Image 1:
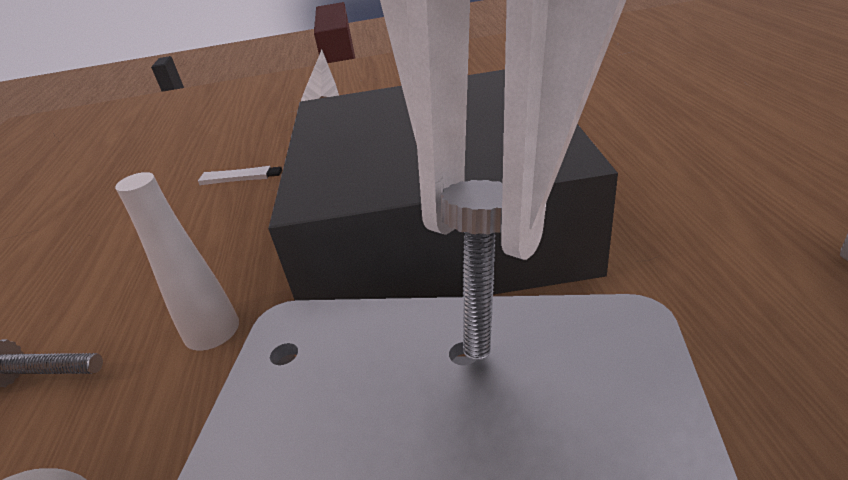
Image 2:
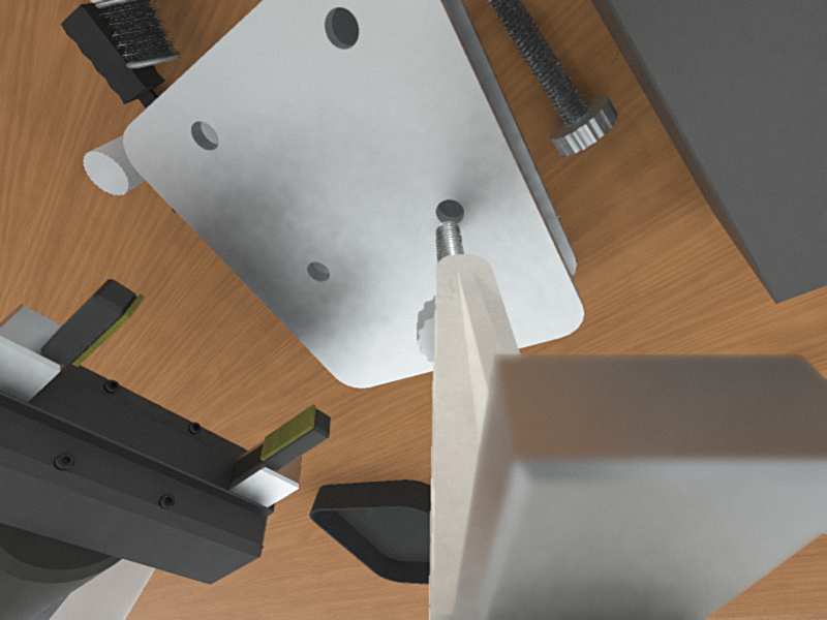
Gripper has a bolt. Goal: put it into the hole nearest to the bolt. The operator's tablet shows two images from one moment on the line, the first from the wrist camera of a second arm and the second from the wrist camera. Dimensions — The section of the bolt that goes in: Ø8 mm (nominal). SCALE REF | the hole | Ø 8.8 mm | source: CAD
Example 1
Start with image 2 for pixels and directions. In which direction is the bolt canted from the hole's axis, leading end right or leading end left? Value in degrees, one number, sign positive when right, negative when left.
-10

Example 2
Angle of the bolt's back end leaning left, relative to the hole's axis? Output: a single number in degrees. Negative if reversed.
-10

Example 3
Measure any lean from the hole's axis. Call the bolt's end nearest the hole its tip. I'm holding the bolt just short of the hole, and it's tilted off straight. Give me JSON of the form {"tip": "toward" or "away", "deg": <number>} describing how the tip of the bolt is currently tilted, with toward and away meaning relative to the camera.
{"tip": "away", "deg": 4}

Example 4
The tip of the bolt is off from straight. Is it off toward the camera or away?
away

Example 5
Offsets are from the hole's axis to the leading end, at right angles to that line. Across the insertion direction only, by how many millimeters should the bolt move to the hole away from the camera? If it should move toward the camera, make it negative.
-4.6 mm
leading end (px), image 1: [476, 351]
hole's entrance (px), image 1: [463, 353]
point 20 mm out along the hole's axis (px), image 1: [458, 303]
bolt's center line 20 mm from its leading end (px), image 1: [478, 291]
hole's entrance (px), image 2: [449, 212]
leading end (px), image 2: [447, 232]
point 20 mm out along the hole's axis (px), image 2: [440, 247]
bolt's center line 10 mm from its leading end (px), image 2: [449, 249]
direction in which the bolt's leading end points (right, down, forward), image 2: [0.00, -0.63, 0.78]
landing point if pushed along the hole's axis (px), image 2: [449, 226]
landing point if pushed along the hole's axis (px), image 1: [477, 359]

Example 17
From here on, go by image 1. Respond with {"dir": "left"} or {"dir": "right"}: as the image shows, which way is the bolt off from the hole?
{"dir": "right"}
